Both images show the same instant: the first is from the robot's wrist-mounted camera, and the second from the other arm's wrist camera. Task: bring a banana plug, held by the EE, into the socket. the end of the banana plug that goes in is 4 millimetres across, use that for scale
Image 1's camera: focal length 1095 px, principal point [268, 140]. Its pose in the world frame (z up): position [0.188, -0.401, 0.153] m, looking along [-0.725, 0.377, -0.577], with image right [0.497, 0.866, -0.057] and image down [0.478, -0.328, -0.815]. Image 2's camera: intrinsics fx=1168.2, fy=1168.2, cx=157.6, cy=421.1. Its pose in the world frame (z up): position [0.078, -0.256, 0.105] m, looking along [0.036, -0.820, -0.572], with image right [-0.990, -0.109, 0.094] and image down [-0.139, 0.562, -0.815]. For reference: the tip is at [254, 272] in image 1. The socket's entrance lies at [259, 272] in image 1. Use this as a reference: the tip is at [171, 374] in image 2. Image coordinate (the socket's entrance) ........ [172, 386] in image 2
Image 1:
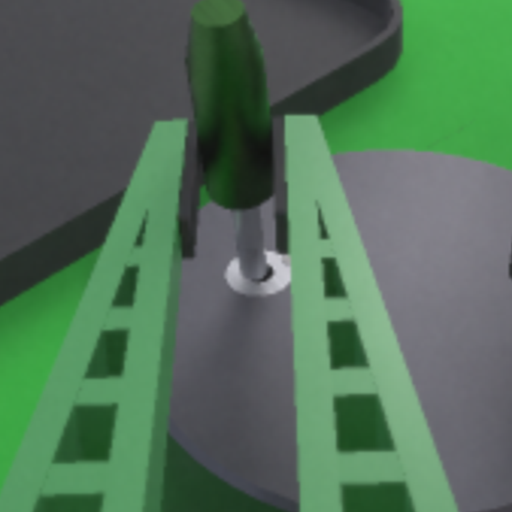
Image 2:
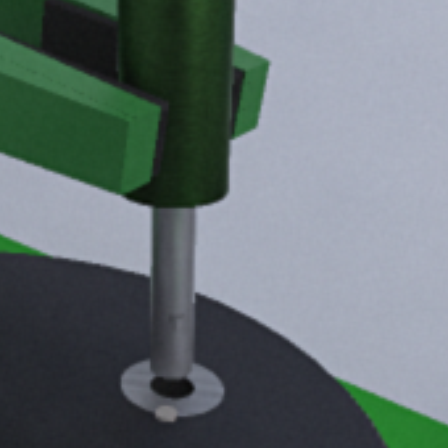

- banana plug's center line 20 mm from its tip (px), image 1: [240, 173]
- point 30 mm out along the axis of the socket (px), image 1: [245, 100]
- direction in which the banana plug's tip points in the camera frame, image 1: [0.08, 0.73, 0.67]
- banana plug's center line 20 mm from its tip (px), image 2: [174, 168]
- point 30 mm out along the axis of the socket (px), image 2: [210, 73]
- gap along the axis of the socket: 1 mm
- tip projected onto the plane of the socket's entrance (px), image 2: [170, 380]
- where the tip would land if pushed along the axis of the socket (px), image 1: [254, 276]

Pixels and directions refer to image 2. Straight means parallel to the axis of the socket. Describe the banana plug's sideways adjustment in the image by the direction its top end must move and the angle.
Right, 5°

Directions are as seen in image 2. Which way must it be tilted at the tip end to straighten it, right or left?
left

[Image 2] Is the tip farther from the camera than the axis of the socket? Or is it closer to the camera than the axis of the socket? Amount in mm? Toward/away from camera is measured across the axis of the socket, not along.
1 mm farther

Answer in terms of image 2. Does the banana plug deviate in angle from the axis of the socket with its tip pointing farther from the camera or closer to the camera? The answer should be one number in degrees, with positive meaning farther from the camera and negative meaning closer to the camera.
-5

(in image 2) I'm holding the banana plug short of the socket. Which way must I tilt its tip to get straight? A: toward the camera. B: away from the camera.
B
